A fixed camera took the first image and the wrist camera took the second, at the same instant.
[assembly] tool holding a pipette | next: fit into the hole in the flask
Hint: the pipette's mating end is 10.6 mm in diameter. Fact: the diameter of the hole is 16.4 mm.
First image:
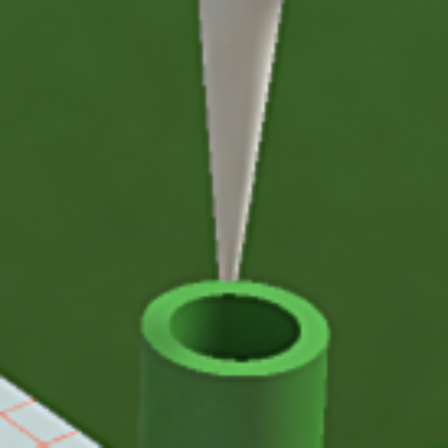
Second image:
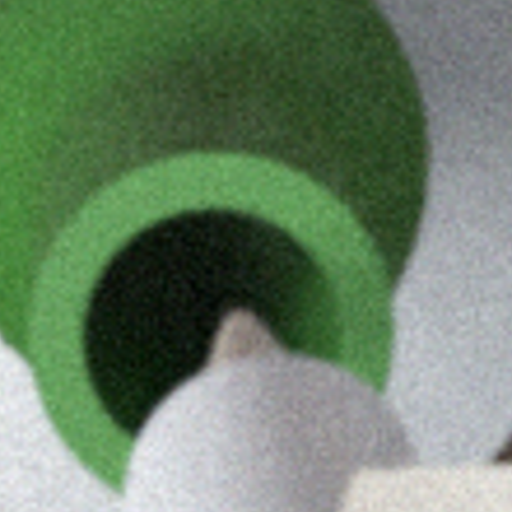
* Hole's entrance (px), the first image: (234, 327)
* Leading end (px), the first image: (228, 277)
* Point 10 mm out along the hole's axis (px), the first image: (237, 255)
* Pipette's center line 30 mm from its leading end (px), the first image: (238, 53)
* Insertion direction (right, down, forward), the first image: [0.01, 0.92, 0.38]
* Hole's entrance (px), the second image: (211, 338)
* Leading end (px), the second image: (241, 328)
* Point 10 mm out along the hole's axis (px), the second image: (217, 371)
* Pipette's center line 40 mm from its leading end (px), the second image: (272, 493)
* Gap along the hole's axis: 8.3 mm
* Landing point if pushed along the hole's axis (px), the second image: (235, 302)
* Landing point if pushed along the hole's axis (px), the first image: (225, 336)
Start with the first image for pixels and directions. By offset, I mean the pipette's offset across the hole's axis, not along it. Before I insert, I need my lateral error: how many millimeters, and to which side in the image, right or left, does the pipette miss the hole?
1.1 mm, left
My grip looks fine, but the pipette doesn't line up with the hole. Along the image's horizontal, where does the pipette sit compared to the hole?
To the left of it.
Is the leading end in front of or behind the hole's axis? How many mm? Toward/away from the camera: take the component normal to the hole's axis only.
In front, 2.5 mm
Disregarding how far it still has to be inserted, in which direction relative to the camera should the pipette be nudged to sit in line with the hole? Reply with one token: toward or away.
away
